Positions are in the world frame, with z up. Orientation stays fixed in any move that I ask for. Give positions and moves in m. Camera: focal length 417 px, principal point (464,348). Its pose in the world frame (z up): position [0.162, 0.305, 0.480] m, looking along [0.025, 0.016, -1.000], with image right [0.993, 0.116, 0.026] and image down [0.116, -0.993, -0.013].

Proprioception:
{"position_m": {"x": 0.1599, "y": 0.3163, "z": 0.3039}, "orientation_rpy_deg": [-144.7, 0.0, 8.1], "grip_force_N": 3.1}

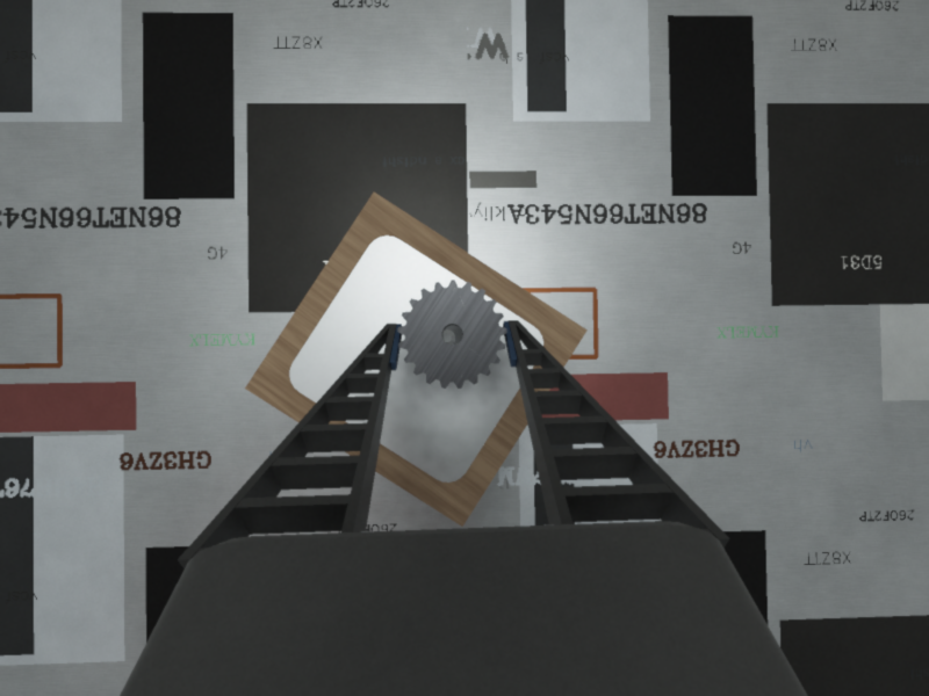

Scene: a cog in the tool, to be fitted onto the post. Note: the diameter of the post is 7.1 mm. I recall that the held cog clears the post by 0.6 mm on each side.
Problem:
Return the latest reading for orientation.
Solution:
[-144.7, 0.0, 8.1]

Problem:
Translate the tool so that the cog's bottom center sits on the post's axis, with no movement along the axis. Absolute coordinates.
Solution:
{"x": 0.1575, "y": 0.3153, "z": 0.3039}

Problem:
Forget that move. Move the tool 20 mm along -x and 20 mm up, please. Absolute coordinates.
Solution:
{"x": 0.1399, "y": 0.3163, "z": 0.3239}
